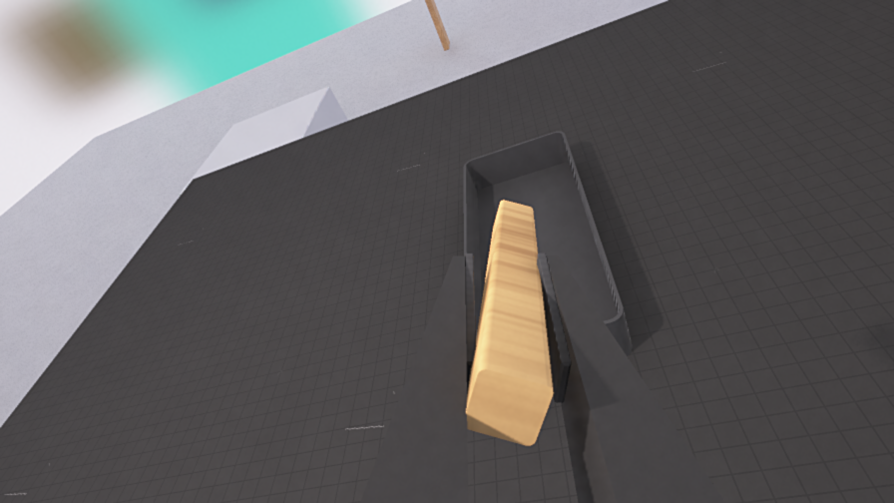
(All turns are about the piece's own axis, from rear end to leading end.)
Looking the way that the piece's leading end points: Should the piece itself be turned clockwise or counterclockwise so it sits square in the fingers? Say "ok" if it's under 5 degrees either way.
counterclockwise

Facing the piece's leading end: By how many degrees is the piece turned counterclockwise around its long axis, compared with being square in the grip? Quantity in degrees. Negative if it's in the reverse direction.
14
